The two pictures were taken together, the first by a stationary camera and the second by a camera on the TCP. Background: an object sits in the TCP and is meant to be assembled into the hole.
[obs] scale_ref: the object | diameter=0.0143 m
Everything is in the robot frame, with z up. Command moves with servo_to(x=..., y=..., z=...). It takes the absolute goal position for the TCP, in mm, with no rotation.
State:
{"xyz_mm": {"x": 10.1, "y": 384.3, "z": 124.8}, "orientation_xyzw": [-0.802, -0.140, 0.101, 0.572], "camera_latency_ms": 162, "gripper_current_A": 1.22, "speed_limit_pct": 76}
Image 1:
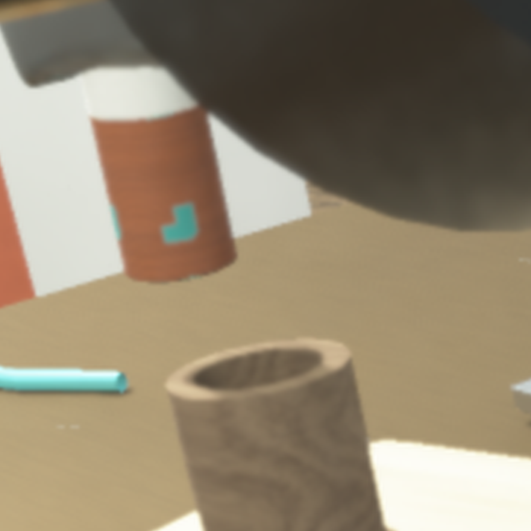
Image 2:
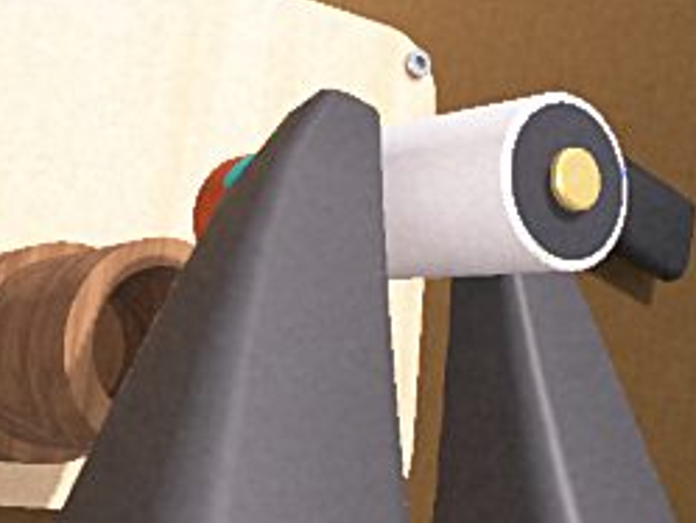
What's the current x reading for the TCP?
10.1 mm
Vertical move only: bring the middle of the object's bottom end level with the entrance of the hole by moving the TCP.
servo_to(x=10.1, y=384.3, z=112.9)
